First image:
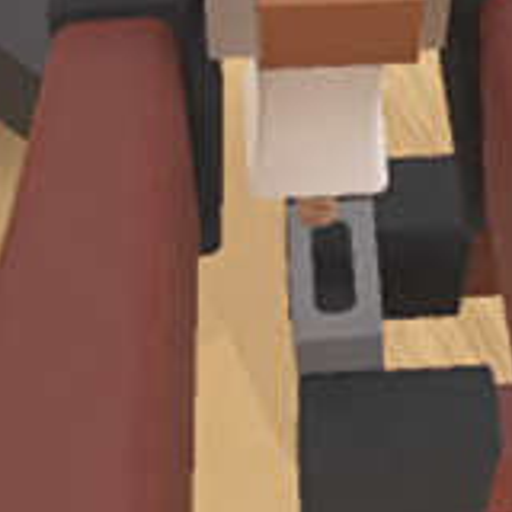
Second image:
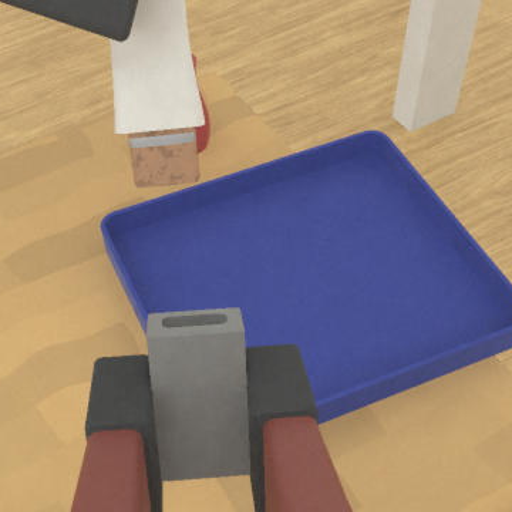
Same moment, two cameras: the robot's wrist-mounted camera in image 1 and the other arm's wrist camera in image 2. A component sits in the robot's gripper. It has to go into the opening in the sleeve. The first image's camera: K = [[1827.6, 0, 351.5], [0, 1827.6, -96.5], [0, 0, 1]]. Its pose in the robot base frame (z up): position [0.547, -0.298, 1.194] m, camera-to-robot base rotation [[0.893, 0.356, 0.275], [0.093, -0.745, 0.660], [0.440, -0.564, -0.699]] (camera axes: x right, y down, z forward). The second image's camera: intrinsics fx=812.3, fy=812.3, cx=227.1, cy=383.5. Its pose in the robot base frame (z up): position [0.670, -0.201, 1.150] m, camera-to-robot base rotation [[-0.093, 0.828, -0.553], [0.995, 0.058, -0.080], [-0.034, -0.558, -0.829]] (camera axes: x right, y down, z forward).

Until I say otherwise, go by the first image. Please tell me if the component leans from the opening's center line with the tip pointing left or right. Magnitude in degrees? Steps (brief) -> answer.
Tip at (313, 180)
20 mm back along its center line: (316, 47)
If it were straight, that would be at (299, 39)
The difference has a component of 16.7 px right
At about 14.16 px/mm, that's 16.7 / 14.16 = 1.2 mm
Its back end leans asin(1.2 / 20) = 3° that way, so its tip points left
Final answer: 3° left
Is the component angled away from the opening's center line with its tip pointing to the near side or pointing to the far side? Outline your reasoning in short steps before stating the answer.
Tip at (313, 180)
20 mm back along its center line: (316, 47)
If it were straight, that would be at (299, 39)
The difference has a component of 9.2 px to the near side
At about 11.77 px/mm, that's 9.2 / 11.77 = 0.8 mm
Its back end leans asin(0.8 / 20) = 2° that way, so its tip points to the far side
Final answer: Far side
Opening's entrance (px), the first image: (332, 266)
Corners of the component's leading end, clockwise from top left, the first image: (292, 137), (328, 135), (334, 224), (297, 226)
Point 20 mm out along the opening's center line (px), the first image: (322, 150)
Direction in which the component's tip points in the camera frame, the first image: [-0.03, 0.59, 0.81]
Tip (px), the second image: (167, 182)
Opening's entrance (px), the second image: (194, 320)
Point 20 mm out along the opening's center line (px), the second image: (184, 175)
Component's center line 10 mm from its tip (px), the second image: (157, 101)
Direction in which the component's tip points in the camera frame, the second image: [0.08, 0.85, 0.52]
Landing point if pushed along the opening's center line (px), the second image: (179, 318)
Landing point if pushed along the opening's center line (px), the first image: (323, 289)
